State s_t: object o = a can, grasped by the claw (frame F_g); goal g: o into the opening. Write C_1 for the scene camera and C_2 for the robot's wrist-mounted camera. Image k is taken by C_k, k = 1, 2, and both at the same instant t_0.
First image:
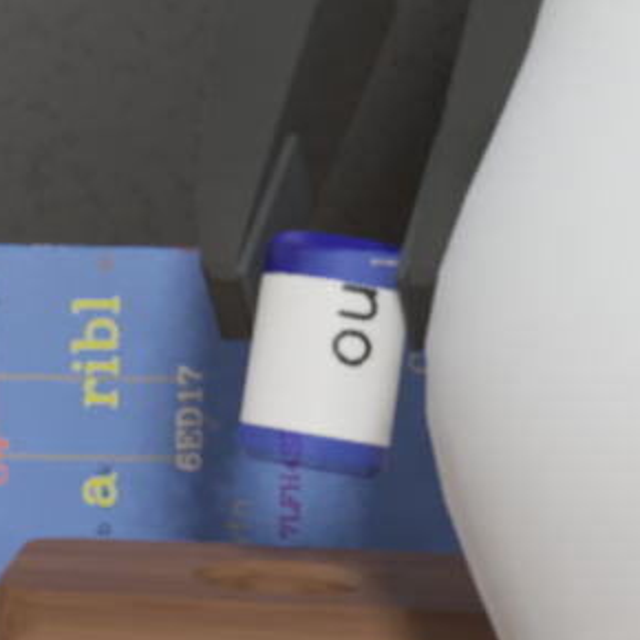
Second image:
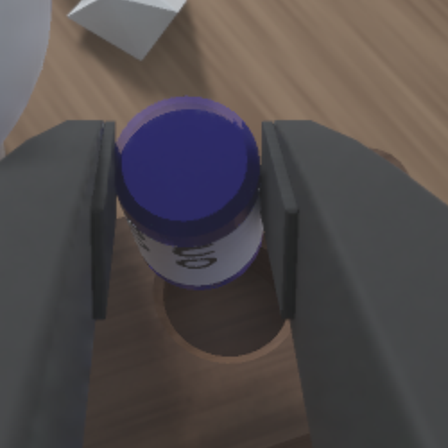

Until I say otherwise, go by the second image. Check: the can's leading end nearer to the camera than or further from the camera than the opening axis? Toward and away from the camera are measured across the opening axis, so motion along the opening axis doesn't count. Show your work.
The second image: leading end at [200, 230], opening at [227, 290]
The first image: leading end at [309, 467], opening at [281, 577]
Let g be the gap along the axis, d the offset away from the second image's camera, and s the offset to the right in the second image
s ≈ -6.3 mm
In the second image it looks 10.4 mm out along the axis: 0.38 g + 0.92 d + 0.03 s = 10.4
In the first image it looks 17.7 mm out along the axis: 0.98 g - 0.16 d + 0.07 s = 17.7
Solving: g = 19.1 mm, d = 3.6 mm
Answer: Further
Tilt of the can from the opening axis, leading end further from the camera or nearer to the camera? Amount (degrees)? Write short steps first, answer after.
If it were straight, the can would be seen about 25° from end-on
It's seen about 17° from end-on
Its top leans 25 - 17 = 8° nearer to the camera, so its leading end points further from the camera
Answer: 8 degrees further
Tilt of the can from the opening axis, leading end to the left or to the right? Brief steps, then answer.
Leading end at [200, 230]
30 mm back along its center line: [187, 176]
If it were straight, that would be at [204, 152]
The difference has a component of 14.6 px to the left
At about 6.03 px/mm, that's 14.6 / 6.03 = 2.4 mm
Its top leans asin(2.4 / 30) = 5° that way, so its leading end points to the right
Answer: Right
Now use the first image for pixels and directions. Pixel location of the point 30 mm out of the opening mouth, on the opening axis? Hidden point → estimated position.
[283, 396]
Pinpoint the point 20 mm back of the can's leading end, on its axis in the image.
[327, 346]
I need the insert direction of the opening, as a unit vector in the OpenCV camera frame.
[-0.02, 1.00, -0.03]
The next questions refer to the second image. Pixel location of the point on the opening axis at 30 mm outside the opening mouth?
[235, 225]
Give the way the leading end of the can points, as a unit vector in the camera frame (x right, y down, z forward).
[0.10, 0.43, 0.90]
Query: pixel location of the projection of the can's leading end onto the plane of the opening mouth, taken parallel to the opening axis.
[197, 270]
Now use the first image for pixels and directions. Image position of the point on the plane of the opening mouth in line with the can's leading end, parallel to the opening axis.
[308, 584]
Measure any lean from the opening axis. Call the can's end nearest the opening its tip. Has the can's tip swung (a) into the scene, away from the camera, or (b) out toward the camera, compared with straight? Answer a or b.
b
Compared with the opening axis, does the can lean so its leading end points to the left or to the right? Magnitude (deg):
8 degrees left
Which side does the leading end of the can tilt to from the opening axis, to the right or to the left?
Left
